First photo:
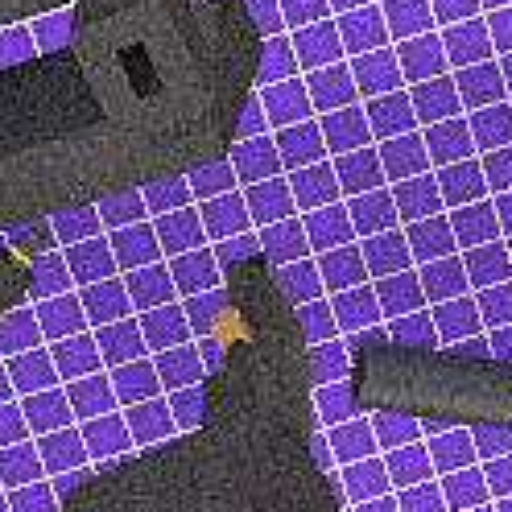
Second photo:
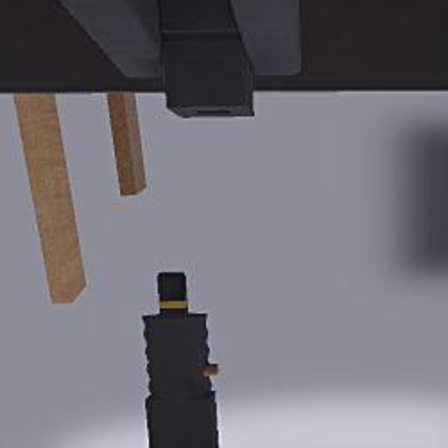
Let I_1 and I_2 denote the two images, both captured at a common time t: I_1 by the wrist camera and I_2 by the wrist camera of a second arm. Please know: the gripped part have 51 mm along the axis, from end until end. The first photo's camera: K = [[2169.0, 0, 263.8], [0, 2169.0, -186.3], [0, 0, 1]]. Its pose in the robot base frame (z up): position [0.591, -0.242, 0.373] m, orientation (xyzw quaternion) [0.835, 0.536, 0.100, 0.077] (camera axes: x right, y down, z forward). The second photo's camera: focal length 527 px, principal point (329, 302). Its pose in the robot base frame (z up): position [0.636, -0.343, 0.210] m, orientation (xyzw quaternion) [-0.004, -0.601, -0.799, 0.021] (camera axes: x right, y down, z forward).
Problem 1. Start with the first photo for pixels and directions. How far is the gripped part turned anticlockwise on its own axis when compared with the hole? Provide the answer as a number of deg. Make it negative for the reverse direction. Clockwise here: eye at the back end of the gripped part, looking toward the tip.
2.1
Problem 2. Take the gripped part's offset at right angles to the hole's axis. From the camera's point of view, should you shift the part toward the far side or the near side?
The near side
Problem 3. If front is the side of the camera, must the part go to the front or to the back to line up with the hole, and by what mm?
To the front, 5.1 mm.
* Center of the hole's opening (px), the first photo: (140, 71)
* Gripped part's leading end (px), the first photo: (267, 273)
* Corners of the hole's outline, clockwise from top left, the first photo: (114, 52), (141, 40), (166, 90), (139, 101)
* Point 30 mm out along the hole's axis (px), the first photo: (116, 243)
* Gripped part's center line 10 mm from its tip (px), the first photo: (268, 343)
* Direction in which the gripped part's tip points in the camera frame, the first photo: [0.00, -0.28, 0.96]
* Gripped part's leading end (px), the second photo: (171, 271)
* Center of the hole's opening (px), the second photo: (212, 112)
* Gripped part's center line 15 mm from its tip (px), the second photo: (178, 360)
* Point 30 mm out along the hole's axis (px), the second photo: (225, 318)
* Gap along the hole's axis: 23.4 mm
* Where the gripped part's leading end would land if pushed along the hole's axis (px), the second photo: (159, 121)
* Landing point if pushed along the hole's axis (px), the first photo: (267, 136)
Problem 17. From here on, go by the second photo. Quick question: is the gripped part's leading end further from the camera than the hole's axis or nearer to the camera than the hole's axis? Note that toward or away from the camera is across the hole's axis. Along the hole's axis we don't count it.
Further
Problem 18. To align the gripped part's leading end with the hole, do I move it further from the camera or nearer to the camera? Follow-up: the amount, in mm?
9.2 mm nearer
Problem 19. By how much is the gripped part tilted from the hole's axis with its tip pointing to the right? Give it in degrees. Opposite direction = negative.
0.0
